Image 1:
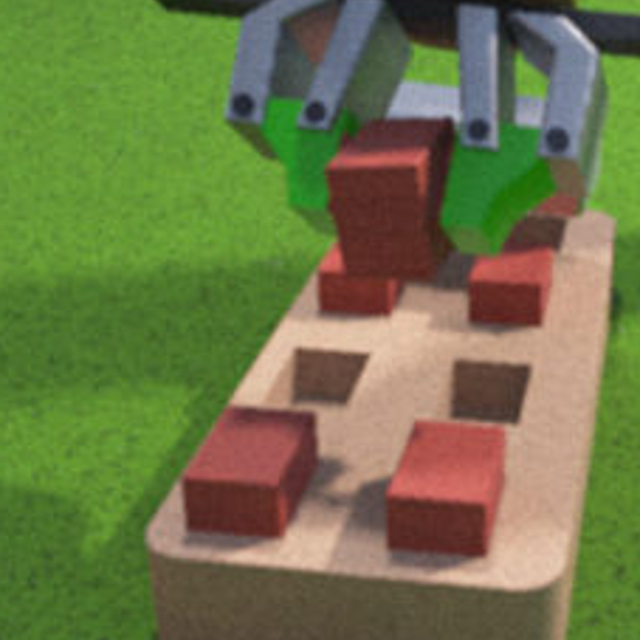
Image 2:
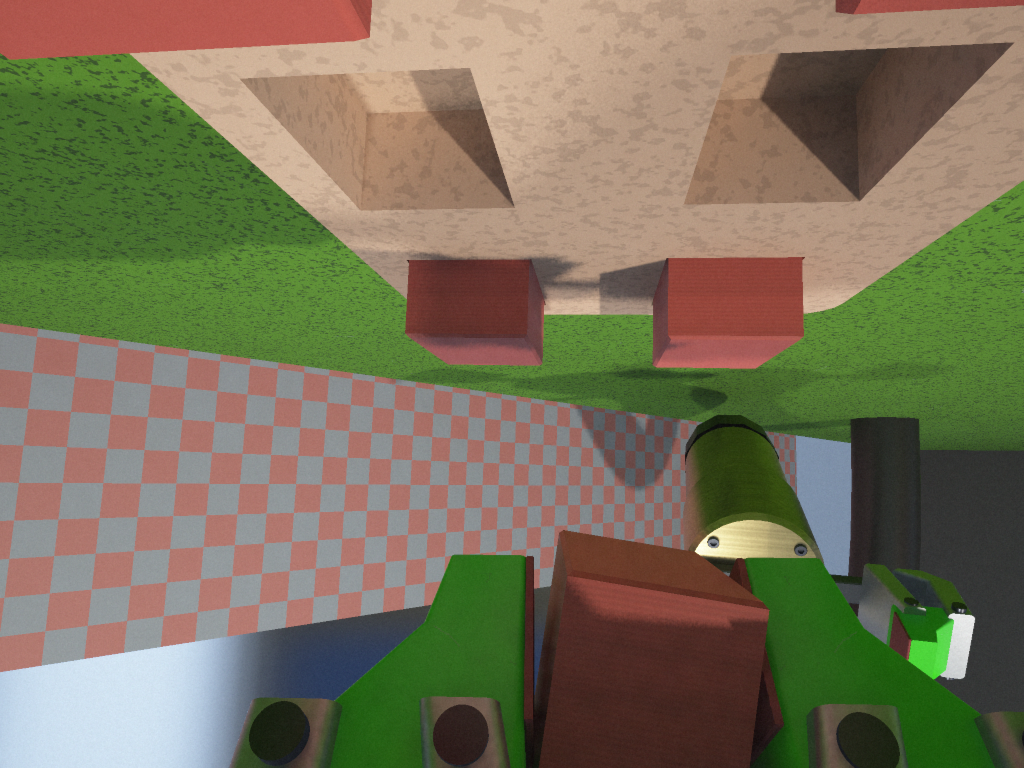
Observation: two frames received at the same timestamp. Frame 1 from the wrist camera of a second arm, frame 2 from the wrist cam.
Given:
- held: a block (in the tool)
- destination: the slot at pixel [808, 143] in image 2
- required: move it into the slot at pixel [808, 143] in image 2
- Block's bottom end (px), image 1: (409, 251)
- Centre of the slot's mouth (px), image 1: (484, 390)
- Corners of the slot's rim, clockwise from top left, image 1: (453, 358), (533, 364), (518, 425), (431, 418)
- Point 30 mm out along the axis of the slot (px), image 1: (485, 267)
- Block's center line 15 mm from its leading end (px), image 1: (398, 182)
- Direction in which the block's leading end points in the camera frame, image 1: [0.12, 0.91, 0.40]
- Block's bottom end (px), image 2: (644, 559)
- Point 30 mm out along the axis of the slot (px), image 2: (816, 477)
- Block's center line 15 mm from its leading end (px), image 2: (625, 698)
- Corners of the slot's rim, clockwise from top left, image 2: (731, 55), (1014, 42), (859, 201), (683, 204)
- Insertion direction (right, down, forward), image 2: [0.03, -0.99, 0.12]
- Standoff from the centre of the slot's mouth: 0.040 m
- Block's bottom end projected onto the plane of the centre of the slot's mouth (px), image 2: (647, 213)
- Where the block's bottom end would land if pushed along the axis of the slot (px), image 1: (412, 422)
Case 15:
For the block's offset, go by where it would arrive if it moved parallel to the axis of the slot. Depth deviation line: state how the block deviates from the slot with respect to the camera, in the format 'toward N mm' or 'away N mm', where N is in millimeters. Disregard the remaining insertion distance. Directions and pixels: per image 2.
away 14 mm
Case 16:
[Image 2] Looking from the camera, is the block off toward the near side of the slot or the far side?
Far side
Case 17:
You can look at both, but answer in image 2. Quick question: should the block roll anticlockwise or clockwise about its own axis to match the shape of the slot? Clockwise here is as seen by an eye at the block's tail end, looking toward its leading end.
Anticlockwise
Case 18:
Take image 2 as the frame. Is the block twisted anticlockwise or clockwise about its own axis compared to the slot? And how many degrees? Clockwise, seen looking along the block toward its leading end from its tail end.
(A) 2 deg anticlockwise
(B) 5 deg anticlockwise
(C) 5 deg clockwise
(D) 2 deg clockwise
C
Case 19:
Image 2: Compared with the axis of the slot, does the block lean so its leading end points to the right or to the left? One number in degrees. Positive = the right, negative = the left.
8
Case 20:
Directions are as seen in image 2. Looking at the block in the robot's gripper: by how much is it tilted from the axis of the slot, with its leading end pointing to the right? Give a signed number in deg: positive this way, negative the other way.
8
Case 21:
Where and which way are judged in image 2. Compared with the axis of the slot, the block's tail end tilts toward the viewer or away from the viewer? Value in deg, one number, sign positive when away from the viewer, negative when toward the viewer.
1
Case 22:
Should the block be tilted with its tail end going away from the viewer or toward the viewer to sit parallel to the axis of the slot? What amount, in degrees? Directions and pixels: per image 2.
Toward, 1 deg
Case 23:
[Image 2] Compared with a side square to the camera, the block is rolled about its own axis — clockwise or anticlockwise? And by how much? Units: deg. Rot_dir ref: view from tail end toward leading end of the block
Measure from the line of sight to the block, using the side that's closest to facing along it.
Clockwise, 10 deg
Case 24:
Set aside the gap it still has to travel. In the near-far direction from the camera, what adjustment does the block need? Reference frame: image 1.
Move it farther from the camera.
